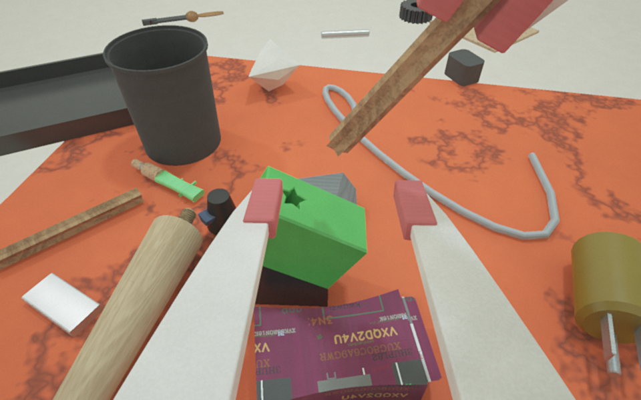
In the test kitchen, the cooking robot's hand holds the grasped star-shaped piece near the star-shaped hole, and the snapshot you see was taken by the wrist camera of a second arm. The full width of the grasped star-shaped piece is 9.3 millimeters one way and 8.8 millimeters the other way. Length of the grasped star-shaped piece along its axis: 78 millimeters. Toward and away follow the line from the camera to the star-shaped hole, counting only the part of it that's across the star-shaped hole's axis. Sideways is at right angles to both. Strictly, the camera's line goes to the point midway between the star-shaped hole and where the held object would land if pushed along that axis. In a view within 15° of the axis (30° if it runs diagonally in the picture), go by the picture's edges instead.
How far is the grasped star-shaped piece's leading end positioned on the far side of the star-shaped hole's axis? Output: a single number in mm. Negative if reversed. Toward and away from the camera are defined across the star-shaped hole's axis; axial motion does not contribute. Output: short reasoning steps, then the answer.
Leading end at (336, 146), star-shaped hole at (293, 197)
Gap along the axis ≈ 30.2 mm
Pushed straight in, it lands at (297, 197)
Its miss has a component of 2.4 px away from the camera
Scale that way ≈ 1.64 px/mm
Offset = 2.4 / 1.64 = 1.5 mm
Final answer: 1.5
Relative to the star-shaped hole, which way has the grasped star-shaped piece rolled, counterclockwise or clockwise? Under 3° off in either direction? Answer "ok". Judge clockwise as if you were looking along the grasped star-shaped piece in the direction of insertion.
clockwise
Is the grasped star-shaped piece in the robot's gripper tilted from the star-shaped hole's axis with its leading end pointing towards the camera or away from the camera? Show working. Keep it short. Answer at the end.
Leading end at (336, 146)
50 mm back along its center line: (438, 39)
If it were straight, that would be at (429, 26)
The difference has a component of 3.3 px towards the camera
At about 0.94 px/mm, that's 3.3 / 0.94 = 3.5 mm
Its back end leans asin(3.5 / 50) = 4° that way, so its leading end points away from the camera
Final answer: away
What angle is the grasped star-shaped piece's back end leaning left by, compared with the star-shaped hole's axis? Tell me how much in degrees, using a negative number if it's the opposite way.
-5
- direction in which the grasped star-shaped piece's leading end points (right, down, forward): [-0.54, 0.51, 0.68]
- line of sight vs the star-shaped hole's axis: 49°
